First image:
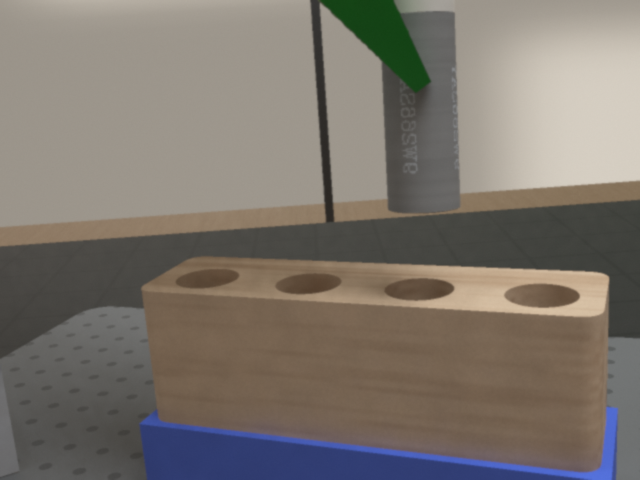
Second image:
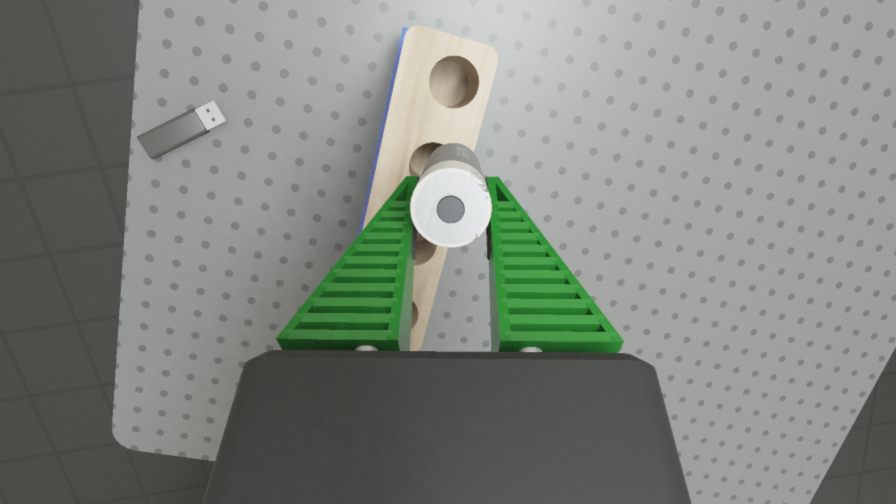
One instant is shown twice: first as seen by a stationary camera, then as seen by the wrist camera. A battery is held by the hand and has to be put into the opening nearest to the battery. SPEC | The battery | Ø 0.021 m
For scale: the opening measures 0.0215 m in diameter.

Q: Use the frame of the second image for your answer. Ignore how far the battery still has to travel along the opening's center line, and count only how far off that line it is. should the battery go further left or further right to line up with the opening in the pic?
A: further left
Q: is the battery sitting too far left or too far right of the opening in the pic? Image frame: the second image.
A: too far right
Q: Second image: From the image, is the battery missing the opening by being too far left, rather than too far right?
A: No
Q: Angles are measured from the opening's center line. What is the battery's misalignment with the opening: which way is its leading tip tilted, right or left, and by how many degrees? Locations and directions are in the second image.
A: Right, 5.9 degrees
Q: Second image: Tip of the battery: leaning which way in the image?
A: Right
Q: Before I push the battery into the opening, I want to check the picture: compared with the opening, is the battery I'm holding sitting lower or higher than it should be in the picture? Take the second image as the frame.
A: higher
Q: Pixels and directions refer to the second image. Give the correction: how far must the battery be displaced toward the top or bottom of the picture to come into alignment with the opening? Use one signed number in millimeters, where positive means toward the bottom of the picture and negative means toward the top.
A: +2.4 mm
